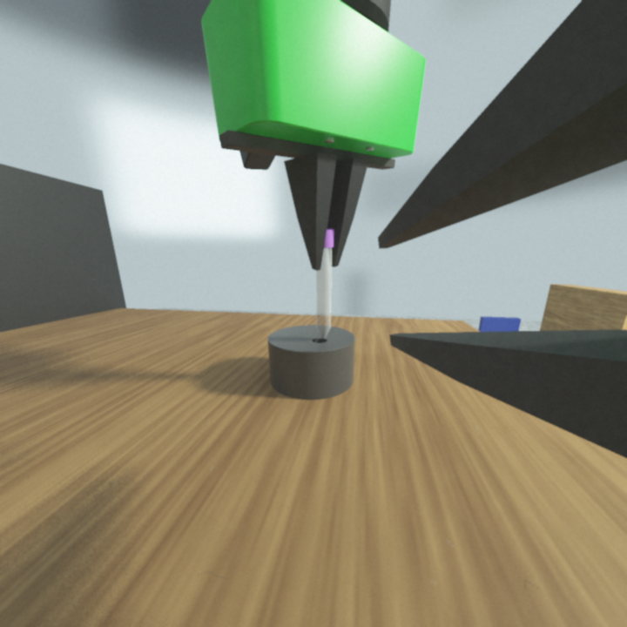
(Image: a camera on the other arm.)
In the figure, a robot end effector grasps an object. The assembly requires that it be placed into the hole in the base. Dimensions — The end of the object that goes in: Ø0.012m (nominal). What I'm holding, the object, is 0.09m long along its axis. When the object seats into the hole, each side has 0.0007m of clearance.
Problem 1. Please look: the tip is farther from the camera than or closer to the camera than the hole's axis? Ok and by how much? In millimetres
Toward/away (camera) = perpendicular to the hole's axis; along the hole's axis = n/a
Hard to tell from this view: somewhere between 1 mm closer and 11 mm farther. A closer look or another angle would help.
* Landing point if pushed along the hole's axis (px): [323, 339]
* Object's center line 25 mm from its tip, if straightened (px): [323, 310]
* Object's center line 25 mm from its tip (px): [323, 311]
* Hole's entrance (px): [319, 340]
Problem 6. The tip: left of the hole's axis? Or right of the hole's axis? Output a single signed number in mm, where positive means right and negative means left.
3
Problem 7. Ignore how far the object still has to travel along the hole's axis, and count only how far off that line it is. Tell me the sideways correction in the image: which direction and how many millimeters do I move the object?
Left, 3 mm
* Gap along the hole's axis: 1 mm
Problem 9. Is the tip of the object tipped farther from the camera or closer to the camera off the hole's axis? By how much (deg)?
11° farther
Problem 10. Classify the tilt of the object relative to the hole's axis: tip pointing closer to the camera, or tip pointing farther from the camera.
Farther
